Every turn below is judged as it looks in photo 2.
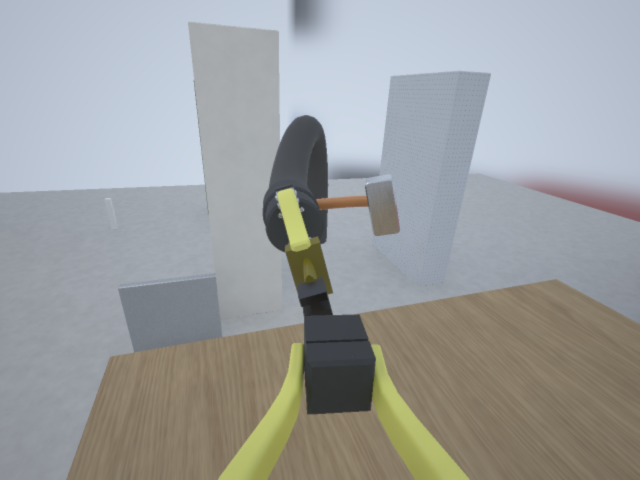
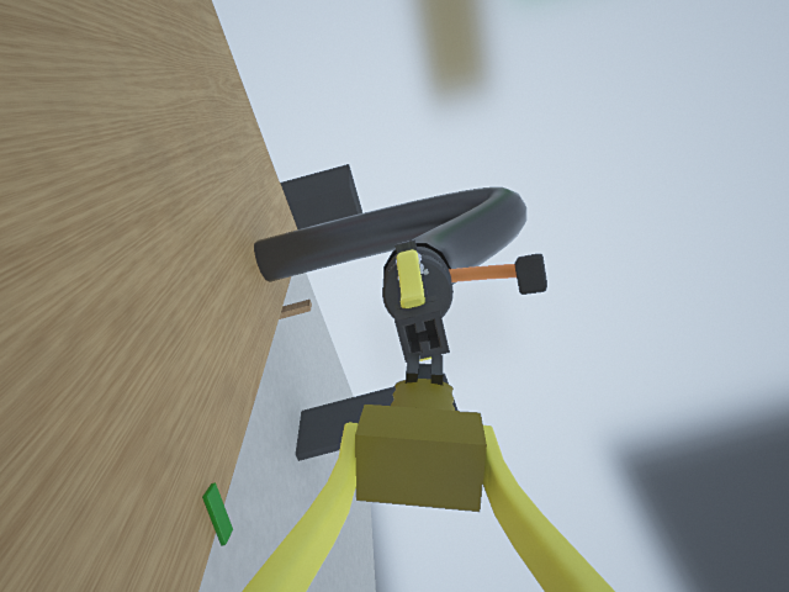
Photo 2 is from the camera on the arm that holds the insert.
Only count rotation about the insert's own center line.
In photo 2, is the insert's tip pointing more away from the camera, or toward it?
Away
